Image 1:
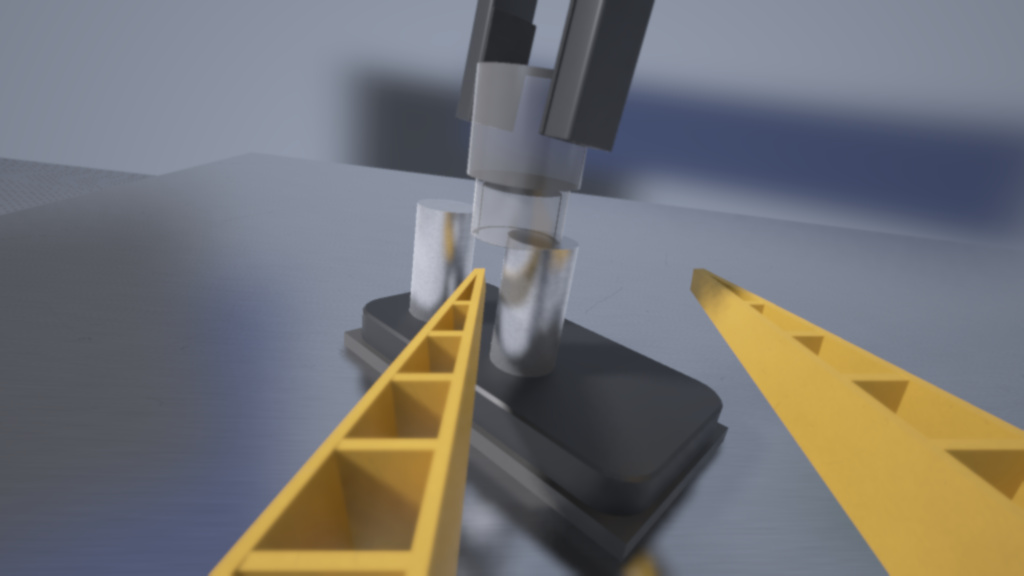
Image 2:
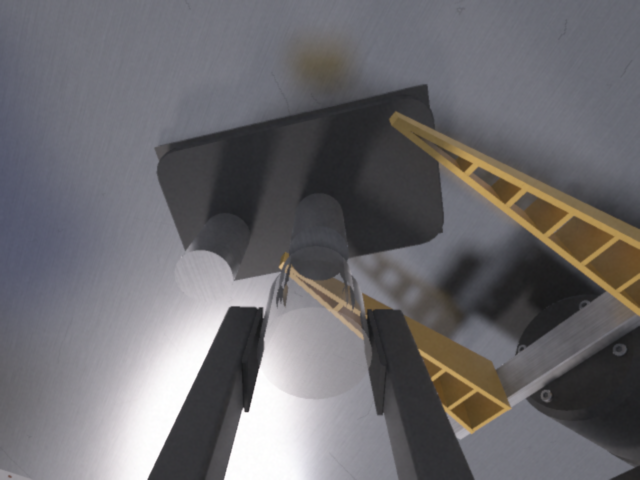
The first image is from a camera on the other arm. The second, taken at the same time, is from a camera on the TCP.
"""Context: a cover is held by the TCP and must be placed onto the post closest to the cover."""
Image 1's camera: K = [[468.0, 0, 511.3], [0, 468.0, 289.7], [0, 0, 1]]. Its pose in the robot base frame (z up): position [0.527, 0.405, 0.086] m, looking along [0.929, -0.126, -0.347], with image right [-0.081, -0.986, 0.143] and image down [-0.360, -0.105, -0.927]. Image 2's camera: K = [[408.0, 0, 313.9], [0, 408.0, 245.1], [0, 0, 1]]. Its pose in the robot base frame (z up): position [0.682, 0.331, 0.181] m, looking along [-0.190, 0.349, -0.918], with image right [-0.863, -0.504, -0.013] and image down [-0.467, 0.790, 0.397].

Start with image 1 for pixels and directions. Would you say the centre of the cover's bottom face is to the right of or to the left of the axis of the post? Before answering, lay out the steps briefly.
Leading end at [515, 237], post at [543, 238]
Gap along the axis ≈ 0.4 mm
Pushed straight on, it lands at [515, 238]
Its miss has a component of 27.0 px to the left
Scale that way ≈ 3.63 px/mm
Offset = 27.0 / 3.63 = 7.4 mm
Answer: left
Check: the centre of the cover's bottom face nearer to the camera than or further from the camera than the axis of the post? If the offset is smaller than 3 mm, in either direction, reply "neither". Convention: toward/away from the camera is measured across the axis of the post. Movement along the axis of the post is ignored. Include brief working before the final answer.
Image 1: leading end at [515, 237], post at [543, 238]
Image 2: leading end at [315, 278], post at [318, 254]
Let g be the gap along the axis, d the offset away from image 1's camera, and s the offset to the right in image 1
s ≈ -7.5 mm
In image 1 it looks -0.8 mm out along the axis: 0.97 g + 0.23 d + 0.01 s = -0.8
In image 2 it looks -0.9 mm across the axis (right is positive): -0.78 d + 0.63 s = -0.9
Solving: g = 0.4 mm, d = -4.9 mm
Answer: nearer
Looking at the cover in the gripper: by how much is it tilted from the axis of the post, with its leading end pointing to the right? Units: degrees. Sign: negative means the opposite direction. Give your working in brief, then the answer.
Leading end at [515, 237]
30 mm back along its center line: [531, 120]
If it were straight, that would be at [533, 120]
The difference has a component of 1.7 px to the left
At about 4.03 px/mm, that's 1.7 / 4.03 = 0.4 mm
Its back end leans asin(0.4 / 30) = 1° that way, so its leading end points to the right
Answer: 1
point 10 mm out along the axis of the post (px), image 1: [549, 203]
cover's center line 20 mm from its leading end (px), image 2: [315, 310]
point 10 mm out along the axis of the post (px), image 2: [318, 267]
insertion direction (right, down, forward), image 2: [0.01, -0.40, 0.92]
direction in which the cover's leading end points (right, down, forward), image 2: [0.01, -0.41, 0.91]
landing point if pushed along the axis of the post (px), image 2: [316, 277]
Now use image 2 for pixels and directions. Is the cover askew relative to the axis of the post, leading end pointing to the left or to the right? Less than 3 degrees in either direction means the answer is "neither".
neither
